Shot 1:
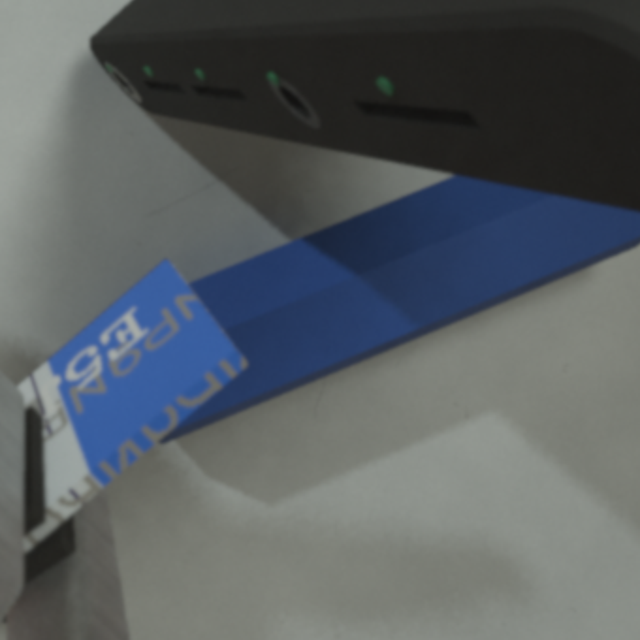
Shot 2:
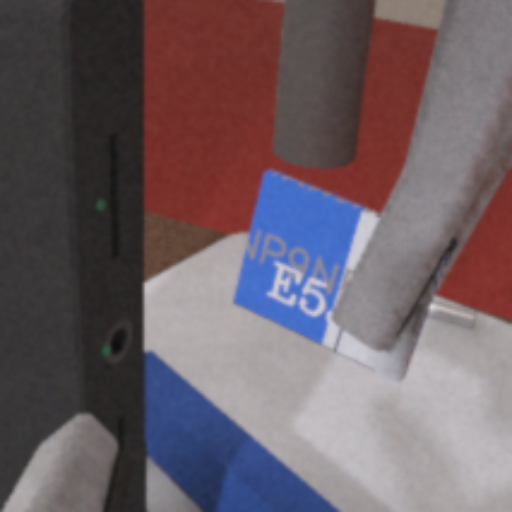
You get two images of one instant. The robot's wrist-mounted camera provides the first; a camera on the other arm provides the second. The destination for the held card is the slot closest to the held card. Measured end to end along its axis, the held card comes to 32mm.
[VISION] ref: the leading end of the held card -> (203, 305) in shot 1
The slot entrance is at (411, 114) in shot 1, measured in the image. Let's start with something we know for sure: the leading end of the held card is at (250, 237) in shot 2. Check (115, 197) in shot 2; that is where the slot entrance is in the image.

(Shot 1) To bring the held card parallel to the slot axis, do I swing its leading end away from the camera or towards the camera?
away
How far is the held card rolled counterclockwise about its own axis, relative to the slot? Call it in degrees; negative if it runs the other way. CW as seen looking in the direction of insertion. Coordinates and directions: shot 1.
-7
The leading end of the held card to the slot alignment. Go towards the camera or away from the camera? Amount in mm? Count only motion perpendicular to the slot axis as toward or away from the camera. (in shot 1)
0 mm
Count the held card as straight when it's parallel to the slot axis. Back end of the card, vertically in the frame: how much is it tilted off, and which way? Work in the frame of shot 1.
2°, up
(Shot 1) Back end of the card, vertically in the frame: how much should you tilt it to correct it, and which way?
2°, down
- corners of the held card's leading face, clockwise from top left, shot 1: (166, 257), (177, 270), (249, 364), (235, 349)
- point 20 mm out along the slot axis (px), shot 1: (266, 248)
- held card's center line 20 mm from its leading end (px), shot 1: (54, 432)
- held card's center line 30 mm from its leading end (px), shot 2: (414, 311)
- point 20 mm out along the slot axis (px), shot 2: (207, 224)
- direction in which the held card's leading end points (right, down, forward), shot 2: [-0.83, -0.43, 0.36]
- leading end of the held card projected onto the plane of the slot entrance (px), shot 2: (115, 197)
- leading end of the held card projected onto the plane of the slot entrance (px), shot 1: (411, 114)
